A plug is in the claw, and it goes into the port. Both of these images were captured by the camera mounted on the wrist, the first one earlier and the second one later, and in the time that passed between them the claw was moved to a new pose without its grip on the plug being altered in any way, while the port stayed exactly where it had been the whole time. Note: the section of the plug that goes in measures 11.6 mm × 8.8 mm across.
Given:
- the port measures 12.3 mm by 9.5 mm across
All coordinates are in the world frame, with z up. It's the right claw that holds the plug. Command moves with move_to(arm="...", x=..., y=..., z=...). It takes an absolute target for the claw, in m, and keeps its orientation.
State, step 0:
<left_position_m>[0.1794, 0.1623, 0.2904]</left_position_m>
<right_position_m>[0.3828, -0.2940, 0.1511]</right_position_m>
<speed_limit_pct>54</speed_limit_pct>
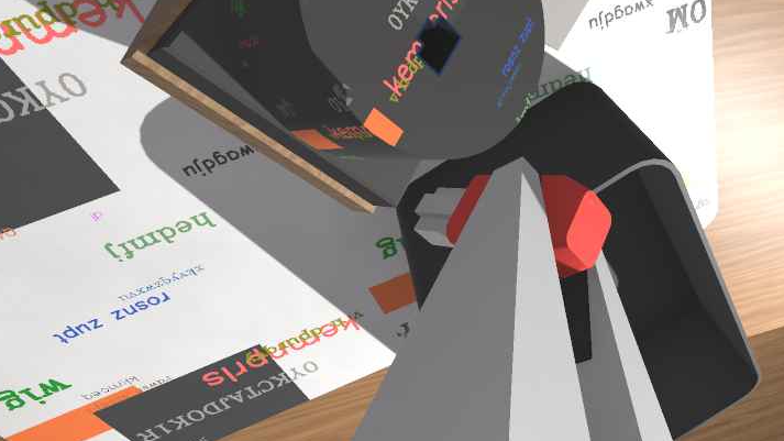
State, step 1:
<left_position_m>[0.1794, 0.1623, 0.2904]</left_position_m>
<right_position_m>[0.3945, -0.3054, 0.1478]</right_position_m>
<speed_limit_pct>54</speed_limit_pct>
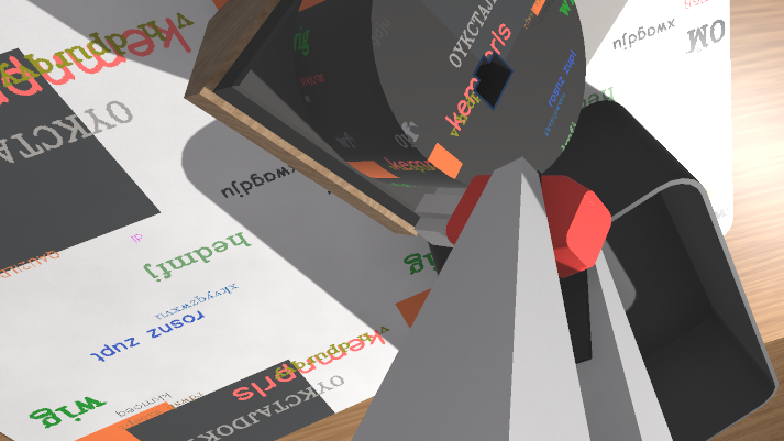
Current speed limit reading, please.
54%
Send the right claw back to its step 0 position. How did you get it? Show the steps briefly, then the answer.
Now at [0.3945, -0.3054, 0.1478]
Move by [-0.0117, 0.0114, 0.0033]
x: 0.3945 - 0.0117 = 0.3828
y: -0.3054 + 0.0114 = -0.2940
z: 0.1478 + 0.0033 = 0.1511
So: move_to(arm="right", x=0.3828, y=-0.2940, z=0.1511)
